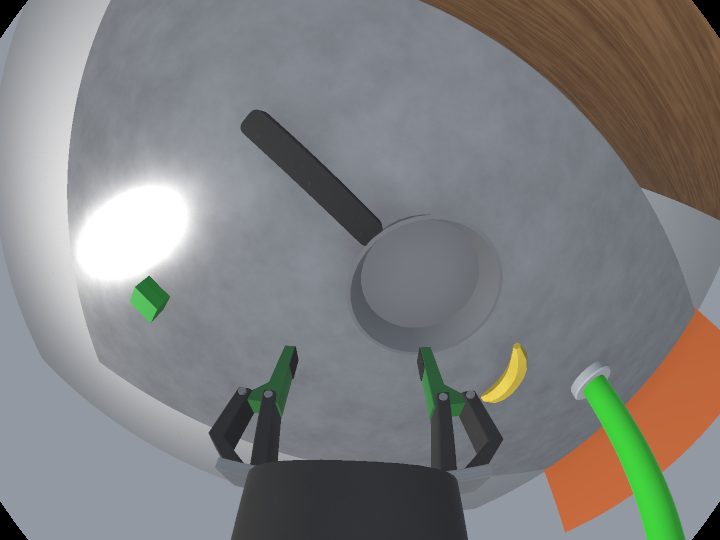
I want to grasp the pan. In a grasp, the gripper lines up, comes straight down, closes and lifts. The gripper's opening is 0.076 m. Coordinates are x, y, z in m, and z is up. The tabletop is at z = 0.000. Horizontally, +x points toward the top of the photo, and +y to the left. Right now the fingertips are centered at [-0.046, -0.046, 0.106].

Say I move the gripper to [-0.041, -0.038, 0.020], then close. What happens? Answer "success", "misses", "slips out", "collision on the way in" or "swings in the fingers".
swings in the fingers

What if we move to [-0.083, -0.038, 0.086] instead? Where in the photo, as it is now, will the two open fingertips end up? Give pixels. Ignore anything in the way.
[299, 368] and [397, 370]

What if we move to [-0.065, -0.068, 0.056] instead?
[340, 329] and [432, 328]

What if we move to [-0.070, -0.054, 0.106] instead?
[314, 378] and [424, 378]

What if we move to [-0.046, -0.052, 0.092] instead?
[311, 338] and [424, 339]

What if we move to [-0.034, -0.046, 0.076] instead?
[304, 311] and [413, 311]

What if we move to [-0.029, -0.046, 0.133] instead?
[282, 364] and [429, 366]

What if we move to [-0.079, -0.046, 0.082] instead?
[309, 361] and [407, 362]
